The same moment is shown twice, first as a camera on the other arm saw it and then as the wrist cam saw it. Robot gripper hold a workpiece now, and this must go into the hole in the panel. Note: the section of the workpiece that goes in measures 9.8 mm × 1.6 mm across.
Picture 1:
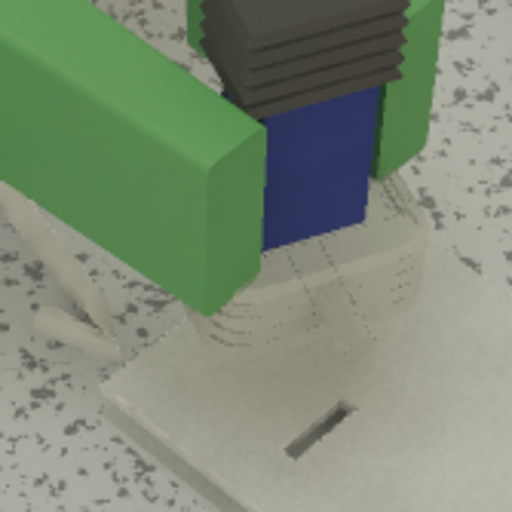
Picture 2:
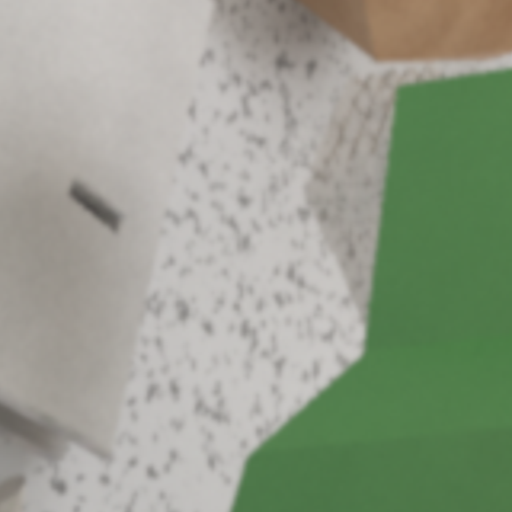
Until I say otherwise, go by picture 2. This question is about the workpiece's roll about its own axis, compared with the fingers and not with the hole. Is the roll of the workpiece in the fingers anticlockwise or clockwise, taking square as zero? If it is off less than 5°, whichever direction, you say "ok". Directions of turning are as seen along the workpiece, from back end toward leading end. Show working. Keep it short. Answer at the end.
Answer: Across its leading end, its midline runs from [304, 182] to [330, 247]
Square in the fingers, that would run from [300, 196] to [334, 233]
So it's rolled about 24° clockwise
Final answer: clockwise
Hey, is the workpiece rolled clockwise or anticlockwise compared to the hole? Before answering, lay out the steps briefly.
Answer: Across its leading end, its midline runs from [304, 182] to [330, 247]
Matched to the hole, that would run from [300, 196] to [334, 233]
So it's rolled about 24° clockwise
Final answer: clockwise
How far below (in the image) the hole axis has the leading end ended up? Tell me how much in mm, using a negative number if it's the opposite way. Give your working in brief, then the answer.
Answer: Leading end at [317, 215], hole at [98, 206]
Gap along the axis ≈ 25.6 mm
Pushed straight in, it lands at [115, 243]
Its miss has a component of 39.2 px toward the bottom of the picture
Scale that way ≈ 8.87 px/mm
Offset = 39.2 / 8.87 = 4.4 mm
Final answer: 4.4
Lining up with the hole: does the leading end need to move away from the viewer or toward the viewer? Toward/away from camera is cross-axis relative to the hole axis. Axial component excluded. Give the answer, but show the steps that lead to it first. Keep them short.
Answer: Picture 2: leading end at [317, 215], hole at [98, 206]
Picture 1: leading end at [285, 300], hole at [318, 427]
Let g be the gap along the axis, d the offset away from picture 2's camera, and s the offset downward in picture 2
s ≈ 4.4 mm
In picture 2 it looks 23.0 mm out along the axis: 0.83 g + 0.55 d - 0.01 s = 23.0
In picture 1 it looks 13.5 mm out along the axis: 0.6 g - 0.79 d + 0.13 s = 13.5
Solving: g = 25.7 mm, d = 3.1 mm
Final answer: toward
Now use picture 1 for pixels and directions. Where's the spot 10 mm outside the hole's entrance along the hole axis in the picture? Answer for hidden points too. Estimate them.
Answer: [323, 375]
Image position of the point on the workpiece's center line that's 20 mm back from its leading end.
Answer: [293, 175]
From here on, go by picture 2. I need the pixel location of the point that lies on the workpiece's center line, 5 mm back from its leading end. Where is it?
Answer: [358, 209]
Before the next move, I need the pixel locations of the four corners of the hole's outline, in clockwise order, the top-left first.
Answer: [75, 177], [123, 217], [119, 234], [71, 194]
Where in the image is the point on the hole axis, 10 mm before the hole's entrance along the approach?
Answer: [175, 195]
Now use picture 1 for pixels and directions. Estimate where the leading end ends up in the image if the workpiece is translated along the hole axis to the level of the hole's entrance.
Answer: [276, 440]
